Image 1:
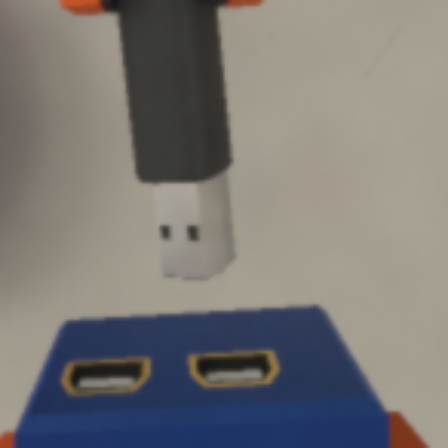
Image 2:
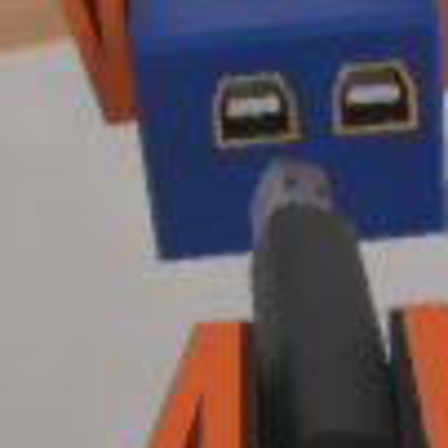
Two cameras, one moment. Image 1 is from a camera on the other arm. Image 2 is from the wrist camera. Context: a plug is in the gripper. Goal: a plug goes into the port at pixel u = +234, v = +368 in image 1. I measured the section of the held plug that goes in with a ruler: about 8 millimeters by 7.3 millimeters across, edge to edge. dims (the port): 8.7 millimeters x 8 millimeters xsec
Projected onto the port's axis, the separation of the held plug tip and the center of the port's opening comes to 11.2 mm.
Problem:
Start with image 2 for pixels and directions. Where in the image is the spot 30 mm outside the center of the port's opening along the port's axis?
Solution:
(263, 267)

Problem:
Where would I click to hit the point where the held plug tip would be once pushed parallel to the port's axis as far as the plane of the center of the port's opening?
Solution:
(285, 135)

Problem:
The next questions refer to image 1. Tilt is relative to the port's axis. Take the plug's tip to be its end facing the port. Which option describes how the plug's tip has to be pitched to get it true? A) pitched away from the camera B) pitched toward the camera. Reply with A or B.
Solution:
B

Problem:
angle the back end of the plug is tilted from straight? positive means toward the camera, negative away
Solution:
+3°

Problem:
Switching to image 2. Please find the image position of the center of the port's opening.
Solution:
(253, 109)

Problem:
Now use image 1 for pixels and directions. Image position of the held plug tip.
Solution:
(195, 268)

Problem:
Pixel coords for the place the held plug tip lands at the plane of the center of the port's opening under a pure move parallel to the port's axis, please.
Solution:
(201, 357)

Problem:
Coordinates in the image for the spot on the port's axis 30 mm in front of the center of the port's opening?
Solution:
(217, 117)

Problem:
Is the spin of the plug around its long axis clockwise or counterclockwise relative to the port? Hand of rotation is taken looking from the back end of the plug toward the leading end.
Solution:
clockwise

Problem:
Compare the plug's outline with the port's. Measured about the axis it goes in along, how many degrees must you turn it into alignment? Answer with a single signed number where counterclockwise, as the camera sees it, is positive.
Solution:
+23 degrees

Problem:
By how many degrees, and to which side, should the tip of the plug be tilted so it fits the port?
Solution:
2° to the left

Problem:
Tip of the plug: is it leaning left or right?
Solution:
Right.

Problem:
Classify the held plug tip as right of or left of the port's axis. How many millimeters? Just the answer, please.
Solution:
3.8 mm left

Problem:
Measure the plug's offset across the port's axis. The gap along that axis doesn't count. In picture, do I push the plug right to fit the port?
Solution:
Yes

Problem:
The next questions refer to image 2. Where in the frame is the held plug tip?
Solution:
(291, 187)

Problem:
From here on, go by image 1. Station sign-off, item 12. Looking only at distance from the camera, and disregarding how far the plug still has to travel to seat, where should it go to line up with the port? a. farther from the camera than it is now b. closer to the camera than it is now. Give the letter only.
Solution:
b

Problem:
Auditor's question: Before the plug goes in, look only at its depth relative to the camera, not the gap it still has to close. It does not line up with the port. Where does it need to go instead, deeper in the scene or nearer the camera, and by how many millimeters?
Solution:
Nearer the camera, 4.0 mm

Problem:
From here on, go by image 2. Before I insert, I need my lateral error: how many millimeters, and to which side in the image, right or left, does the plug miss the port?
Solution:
3.8 mm, right

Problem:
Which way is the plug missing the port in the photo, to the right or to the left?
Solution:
It's missing it to the right.
